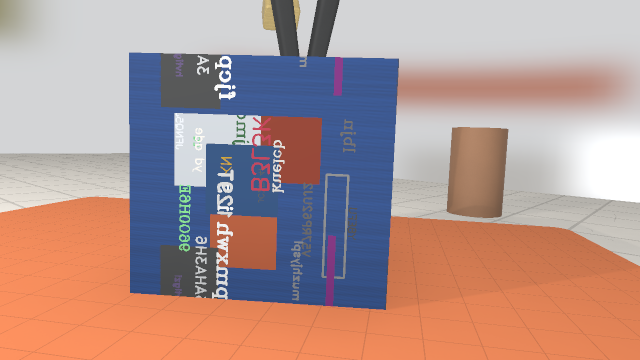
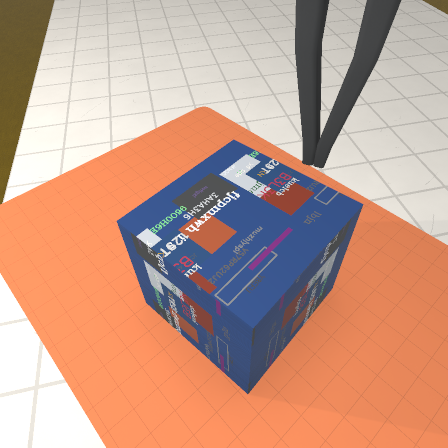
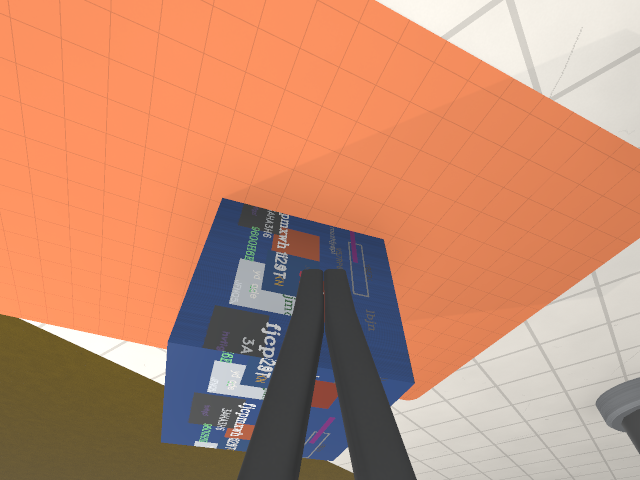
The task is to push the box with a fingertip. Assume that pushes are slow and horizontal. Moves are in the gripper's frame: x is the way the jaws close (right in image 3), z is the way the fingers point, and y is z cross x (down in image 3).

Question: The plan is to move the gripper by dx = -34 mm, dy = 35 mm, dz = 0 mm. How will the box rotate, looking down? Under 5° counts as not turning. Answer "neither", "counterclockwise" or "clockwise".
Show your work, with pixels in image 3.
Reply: The push goes from (323, 282) to (244, 340).
In image 3, it goes mostly left.
The center of mass is at (279, 334). Projected to the push's height, it's at (274, 388).
The push's line passes above the center of mass.
Pushing left, above the center of mass, turns it counterclockwise.
Answer: counterclockwise

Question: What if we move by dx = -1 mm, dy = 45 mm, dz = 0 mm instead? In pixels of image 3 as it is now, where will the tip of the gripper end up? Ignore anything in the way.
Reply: (321, 352)

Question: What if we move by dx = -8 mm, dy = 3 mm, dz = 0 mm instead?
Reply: (300, 288)

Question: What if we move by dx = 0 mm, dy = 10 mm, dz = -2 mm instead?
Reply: (324, 304)

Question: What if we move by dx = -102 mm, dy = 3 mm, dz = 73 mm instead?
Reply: (126, 184)
